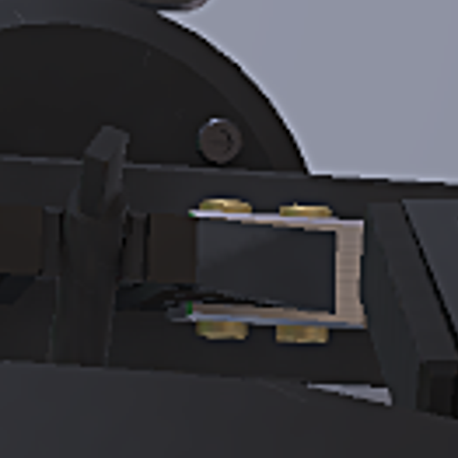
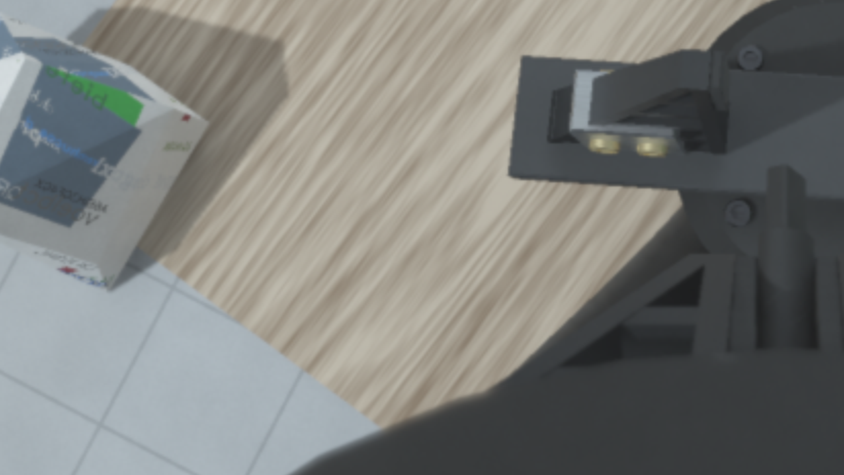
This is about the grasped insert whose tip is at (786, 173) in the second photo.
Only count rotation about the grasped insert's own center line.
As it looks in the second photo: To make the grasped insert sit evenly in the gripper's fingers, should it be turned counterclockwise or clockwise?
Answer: Clockwise
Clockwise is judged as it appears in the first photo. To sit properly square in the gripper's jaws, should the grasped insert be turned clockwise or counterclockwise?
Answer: Counterclockwise
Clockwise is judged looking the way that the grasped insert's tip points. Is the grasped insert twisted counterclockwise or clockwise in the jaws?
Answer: Counterclockwise
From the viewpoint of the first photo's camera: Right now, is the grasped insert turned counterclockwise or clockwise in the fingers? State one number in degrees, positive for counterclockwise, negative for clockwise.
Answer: -27
